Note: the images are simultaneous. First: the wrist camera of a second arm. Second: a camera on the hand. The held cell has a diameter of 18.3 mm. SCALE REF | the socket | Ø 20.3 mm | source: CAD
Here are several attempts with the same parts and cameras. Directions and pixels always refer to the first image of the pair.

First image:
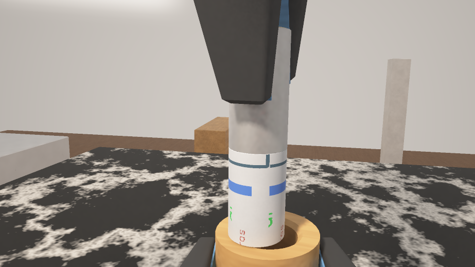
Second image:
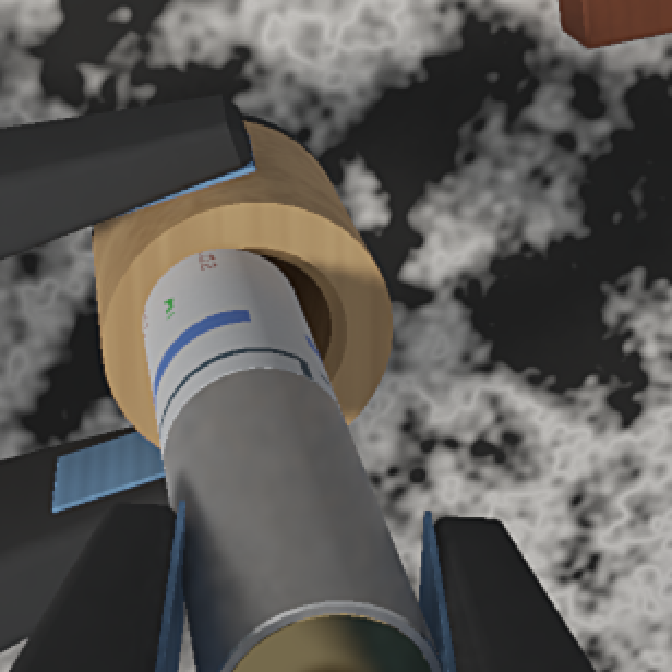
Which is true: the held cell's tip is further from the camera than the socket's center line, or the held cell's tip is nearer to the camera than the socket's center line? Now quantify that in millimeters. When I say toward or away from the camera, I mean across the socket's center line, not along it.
Nearer, 2.5 mm
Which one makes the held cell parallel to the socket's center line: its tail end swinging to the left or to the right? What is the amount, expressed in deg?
0°

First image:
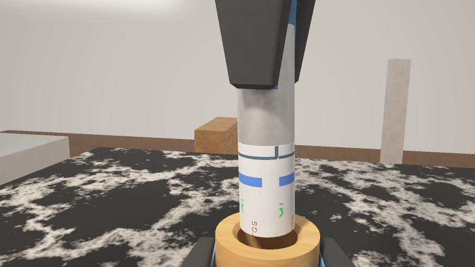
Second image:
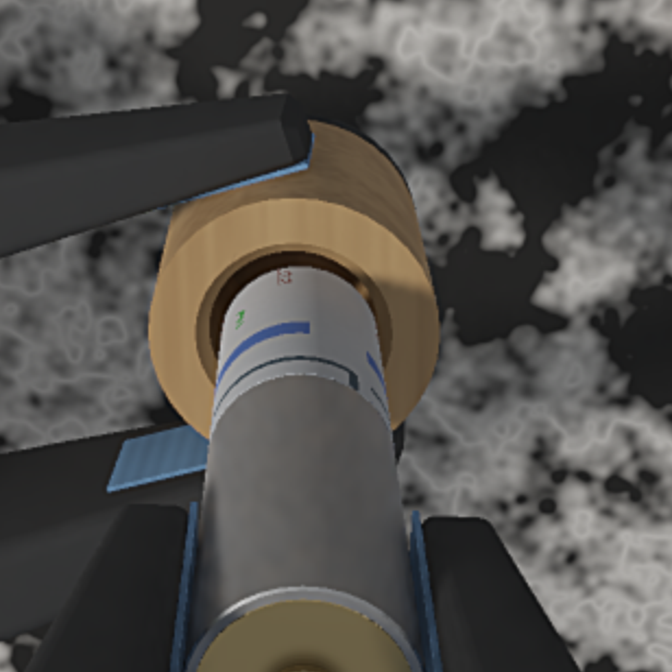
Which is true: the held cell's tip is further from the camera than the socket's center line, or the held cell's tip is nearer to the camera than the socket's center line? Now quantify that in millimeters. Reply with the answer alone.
Further, 0.7 mm
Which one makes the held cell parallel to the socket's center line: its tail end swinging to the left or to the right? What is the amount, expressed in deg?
Right, 2°

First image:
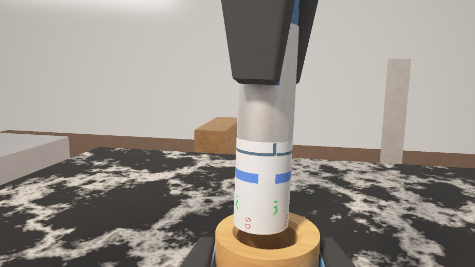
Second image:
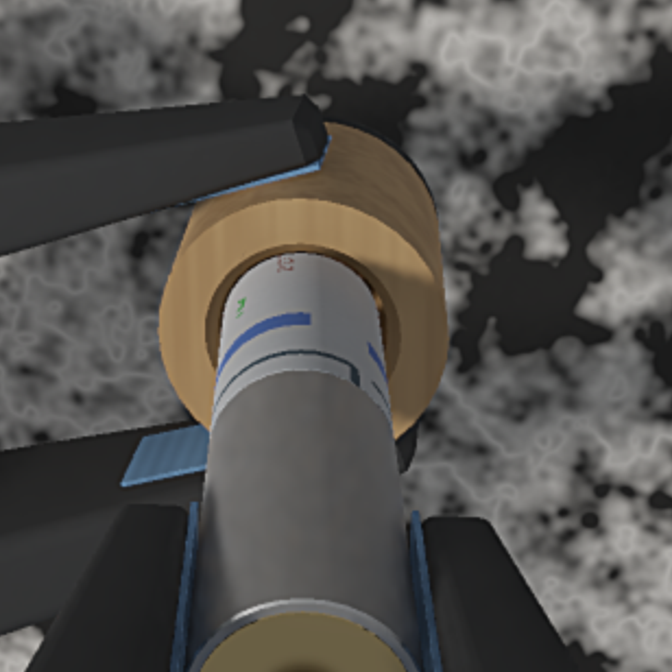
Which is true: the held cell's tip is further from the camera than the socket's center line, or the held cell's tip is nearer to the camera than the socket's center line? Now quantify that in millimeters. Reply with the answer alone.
Further, 0.6 mm
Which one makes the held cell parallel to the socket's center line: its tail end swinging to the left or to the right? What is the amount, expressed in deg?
Left, 1°

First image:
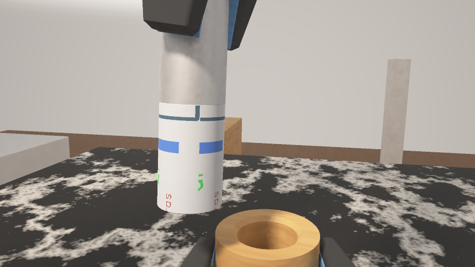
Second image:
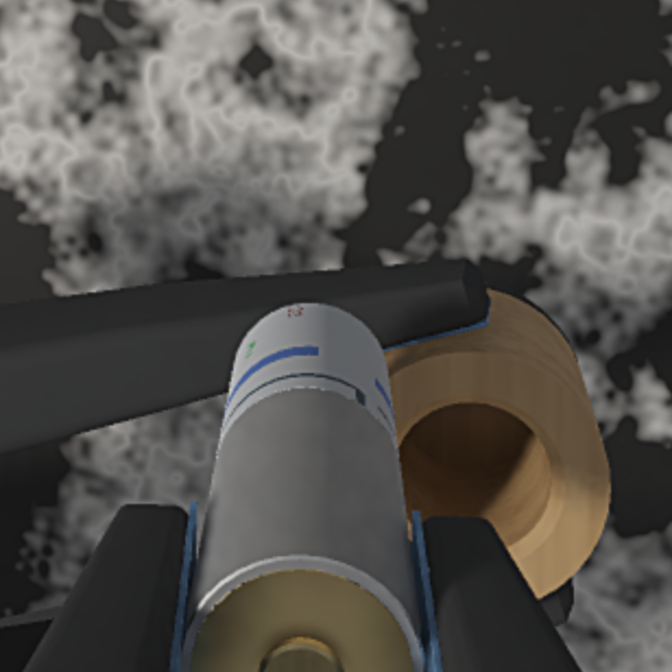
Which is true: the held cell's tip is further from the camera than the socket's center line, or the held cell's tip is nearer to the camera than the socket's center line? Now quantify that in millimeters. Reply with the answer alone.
Nearer, 11.5 mm
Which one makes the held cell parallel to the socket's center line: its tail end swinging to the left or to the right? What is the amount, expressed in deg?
Left, 2°

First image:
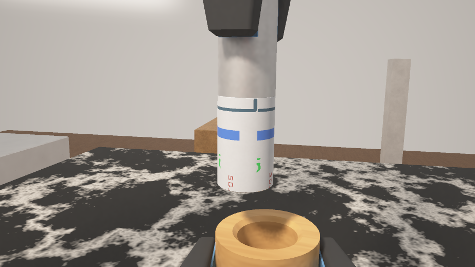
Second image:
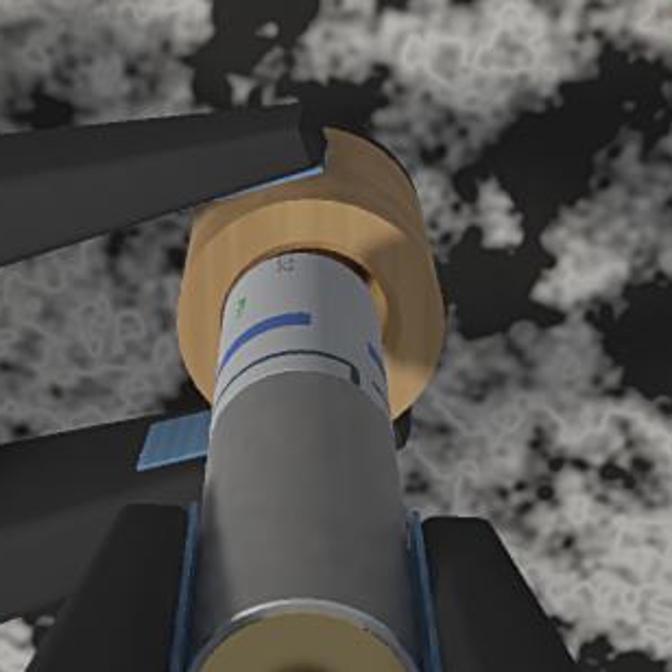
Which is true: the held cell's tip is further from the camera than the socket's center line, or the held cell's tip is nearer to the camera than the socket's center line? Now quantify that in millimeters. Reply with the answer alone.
Further, 1.1 mm
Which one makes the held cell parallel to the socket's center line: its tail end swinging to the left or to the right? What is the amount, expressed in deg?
0°

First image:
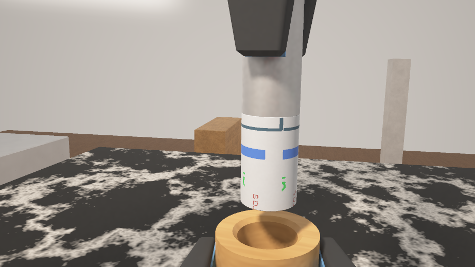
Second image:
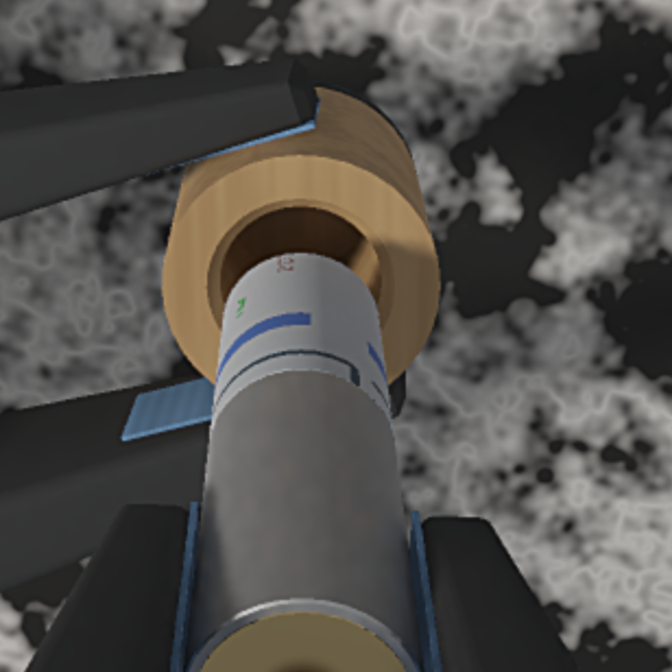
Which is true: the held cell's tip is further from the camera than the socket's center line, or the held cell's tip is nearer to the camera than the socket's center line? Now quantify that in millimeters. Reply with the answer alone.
0.0 mm
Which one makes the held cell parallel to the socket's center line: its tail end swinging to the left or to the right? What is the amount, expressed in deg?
0°
